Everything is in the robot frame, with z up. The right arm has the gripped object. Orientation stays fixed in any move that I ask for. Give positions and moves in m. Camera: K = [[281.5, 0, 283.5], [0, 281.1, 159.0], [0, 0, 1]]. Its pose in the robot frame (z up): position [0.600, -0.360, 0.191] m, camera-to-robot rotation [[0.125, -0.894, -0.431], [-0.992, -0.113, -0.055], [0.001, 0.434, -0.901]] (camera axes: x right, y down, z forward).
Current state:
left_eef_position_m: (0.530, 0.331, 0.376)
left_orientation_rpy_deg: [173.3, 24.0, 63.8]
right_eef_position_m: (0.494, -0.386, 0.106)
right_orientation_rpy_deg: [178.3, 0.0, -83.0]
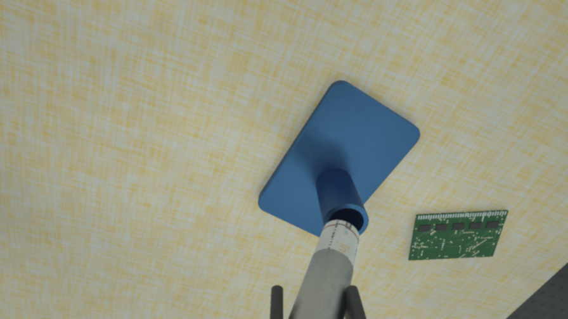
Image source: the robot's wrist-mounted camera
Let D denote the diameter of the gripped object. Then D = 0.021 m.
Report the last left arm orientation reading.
[173.3, 24.0, 63.8]
